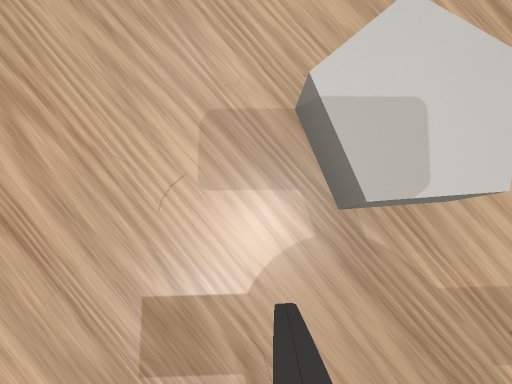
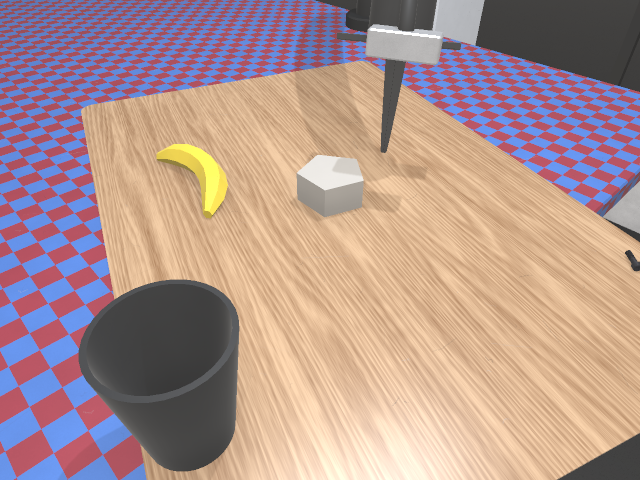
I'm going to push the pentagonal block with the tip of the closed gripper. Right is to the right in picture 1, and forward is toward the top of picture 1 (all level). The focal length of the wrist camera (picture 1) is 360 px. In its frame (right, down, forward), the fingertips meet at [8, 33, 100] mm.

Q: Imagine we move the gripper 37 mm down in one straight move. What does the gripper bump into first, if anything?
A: The table

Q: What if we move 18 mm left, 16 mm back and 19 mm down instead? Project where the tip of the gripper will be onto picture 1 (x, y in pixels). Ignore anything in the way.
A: [223, 346]

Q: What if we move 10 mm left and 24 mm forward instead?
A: [249, 221]

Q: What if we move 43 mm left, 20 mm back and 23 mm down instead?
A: [149, 357]
